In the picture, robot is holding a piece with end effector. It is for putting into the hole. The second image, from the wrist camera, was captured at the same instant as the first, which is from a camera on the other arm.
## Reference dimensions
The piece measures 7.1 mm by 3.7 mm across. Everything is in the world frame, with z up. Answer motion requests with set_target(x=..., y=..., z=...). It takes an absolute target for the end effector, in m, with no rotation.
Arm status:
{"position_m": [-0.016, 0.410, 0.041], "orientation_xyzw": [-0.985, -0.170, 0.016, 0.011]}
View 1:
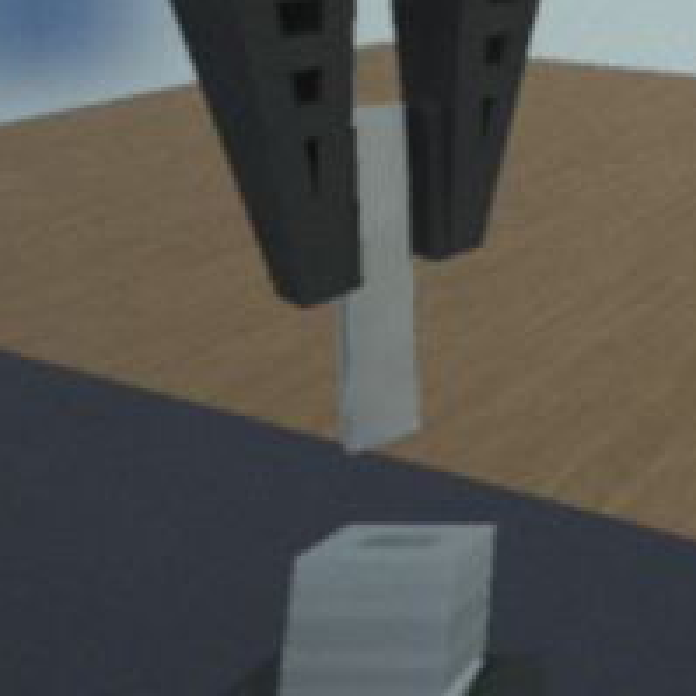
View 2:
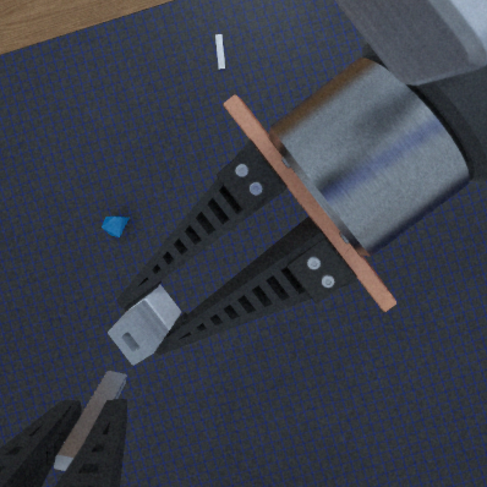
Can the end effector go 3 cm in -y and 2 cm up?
set_target(x=-0.016, y=0.380, z=0.061)
